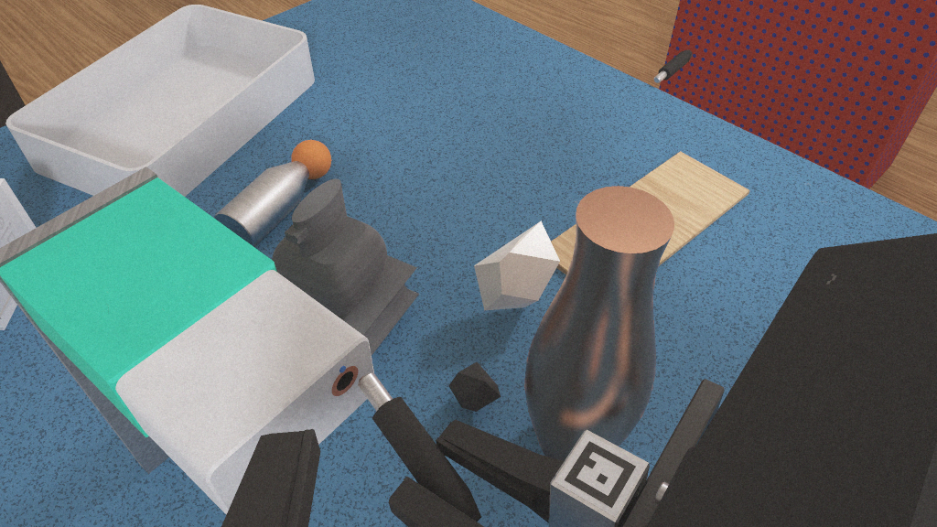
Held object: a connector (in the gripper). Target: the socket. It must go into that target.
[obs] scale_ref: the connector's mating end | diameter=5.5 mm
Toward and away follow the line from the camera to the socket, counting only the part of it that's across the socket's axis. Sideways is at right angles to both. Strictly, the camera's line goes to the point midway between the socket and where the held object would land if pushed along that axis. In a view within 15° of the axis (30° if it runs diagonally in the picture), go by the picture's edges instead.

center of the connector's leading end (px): (364, 377)
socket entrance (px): (345, 381)
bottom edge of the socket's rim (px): (337, 390)
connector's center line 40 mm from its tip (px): (451, 497)
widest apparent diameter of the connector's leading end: 14 px
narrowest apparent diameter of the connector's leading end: 4 px
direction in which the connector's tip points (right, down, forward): [-0.61, -0.70, 0.36]
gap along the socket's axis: 2.7 mm
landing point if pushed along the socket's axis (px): (357, 372)
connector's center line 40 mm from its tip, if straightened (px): (476, 463)
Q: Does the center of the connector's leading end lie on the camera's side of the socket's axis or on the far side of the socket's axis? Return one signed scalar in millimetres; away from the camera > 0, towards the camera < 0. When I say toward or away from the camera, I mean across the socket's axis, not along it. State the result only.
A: 2.7
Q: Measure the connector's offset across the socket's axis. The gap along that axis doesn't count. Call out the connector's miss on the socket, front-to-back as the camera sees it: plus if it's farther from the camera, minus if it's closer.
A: +2.7 mm
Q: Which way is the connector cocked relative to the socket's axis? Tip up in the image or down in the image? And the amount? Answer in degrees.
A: up, 15 deg
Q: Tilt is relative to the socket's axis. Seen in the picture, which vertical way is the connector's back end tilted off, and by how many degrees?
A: Down, 15°
